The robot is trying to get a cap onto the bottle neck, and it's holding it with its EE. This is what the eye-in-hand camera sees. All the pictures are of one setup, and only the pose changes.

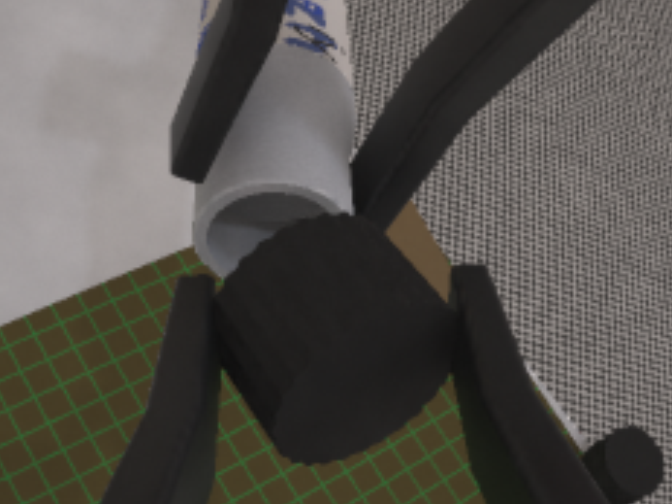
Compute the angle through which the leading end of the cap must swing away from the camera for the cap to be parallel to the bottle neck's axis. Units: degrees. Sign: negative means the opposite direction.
-3
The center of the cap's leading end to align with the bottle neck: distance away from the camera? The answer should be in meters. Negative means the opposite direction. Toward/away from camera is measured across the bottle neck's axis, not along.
-0.0025

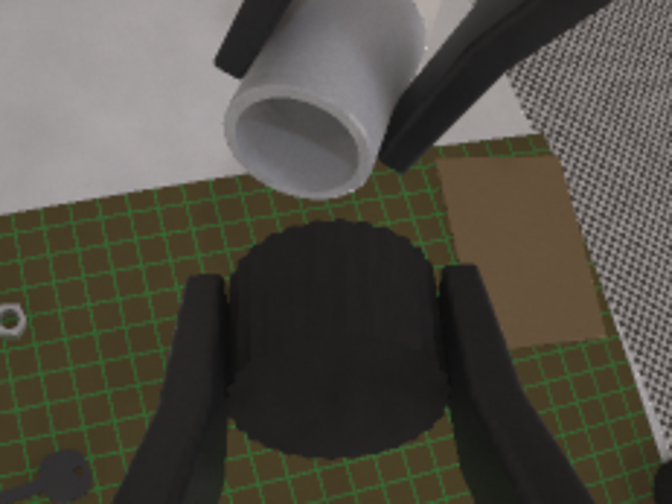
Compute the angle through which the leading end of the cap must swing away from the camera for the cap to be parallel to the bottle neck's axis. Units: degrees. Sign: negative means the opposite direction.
-8
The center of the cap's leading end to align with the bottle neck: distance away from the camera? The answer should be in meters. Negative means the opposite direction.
-0.0046

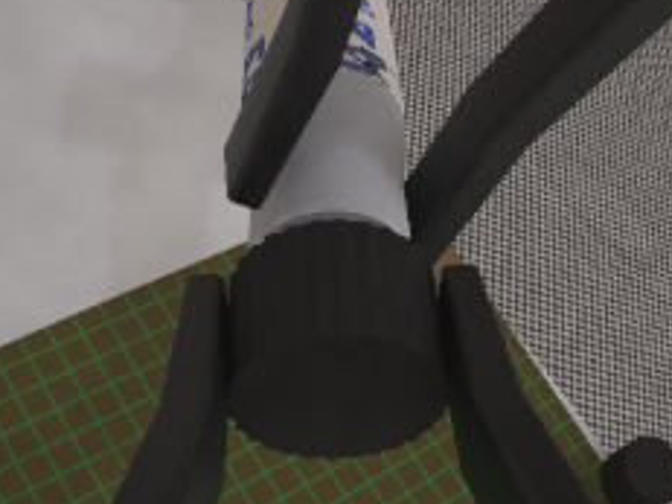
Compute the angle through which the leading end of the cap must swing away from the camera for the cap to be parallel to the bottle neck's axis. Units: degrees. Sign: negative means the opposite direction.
0
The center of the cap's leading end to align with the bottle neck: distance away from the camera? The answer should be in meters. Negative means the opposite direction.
0.0000

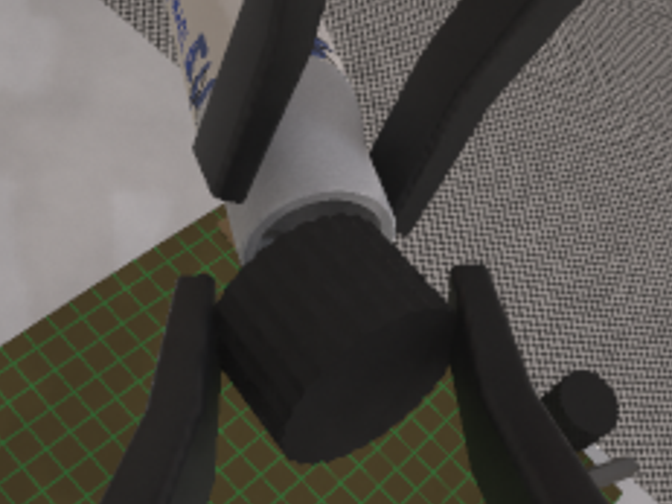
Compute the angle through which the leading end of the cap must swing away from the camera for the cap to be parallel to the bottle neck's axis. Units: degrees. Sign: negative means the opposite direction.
+5
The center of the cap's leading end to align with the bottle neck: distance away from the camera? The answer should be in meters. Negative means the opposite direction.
+0.0015

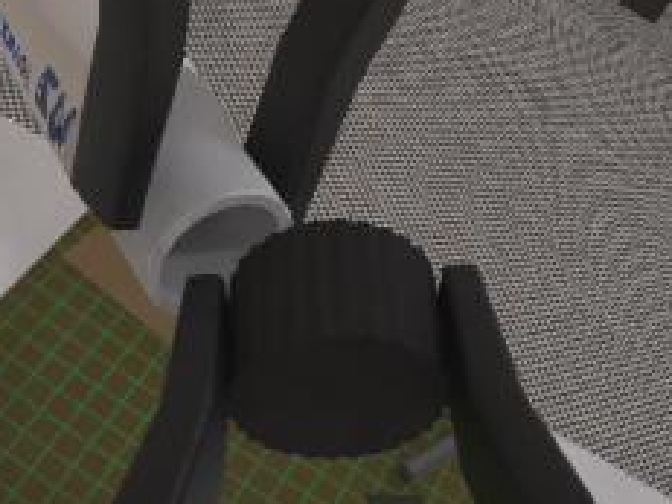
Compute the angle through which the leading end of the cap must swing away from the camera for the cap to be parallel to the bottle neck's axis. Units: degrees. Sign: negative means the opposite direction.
-12
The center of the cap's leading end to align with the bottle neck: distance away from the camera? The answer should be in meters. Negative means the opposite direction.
-0.0063

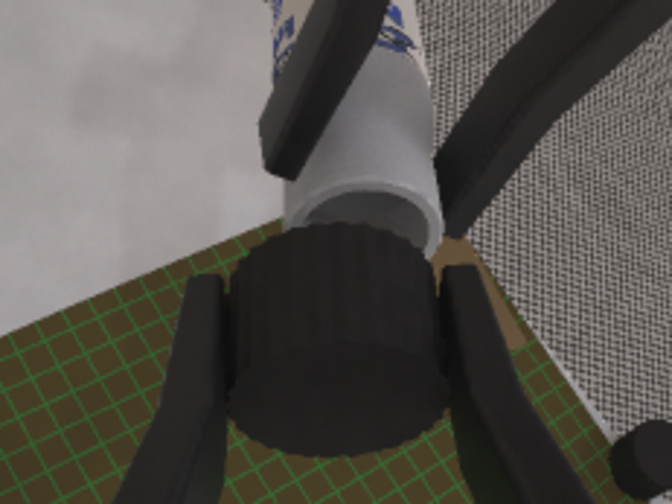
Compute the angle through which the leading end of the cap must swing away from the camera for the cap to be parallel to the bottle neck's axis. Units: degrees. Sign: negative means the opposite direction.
+2

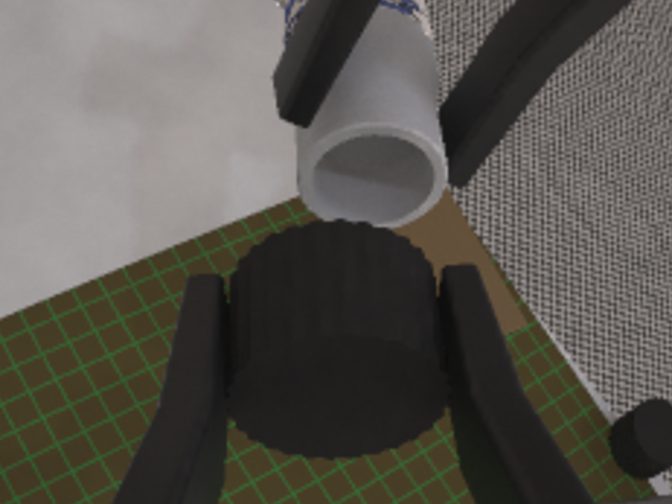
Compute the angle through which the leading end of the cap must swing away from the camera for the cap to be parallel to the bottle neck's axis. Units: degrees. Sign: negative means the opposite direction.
0

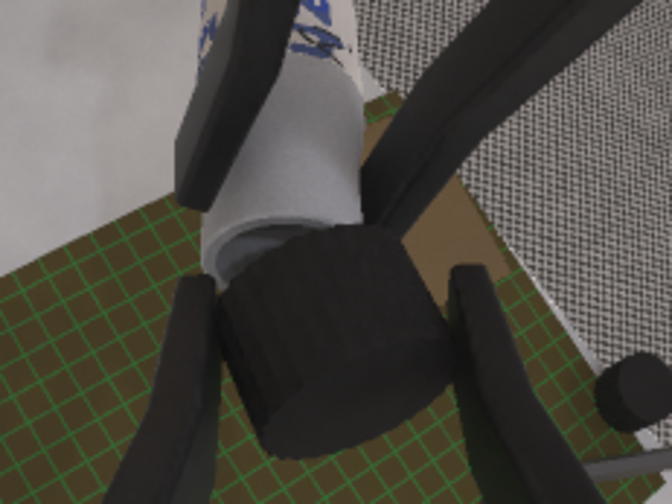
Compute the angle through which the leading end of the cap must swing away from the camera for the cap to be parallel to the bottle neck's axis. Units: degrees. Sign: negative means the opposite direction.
+1
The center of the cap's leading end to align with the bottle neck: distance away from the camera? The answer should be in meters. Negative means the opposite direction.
+0.0008
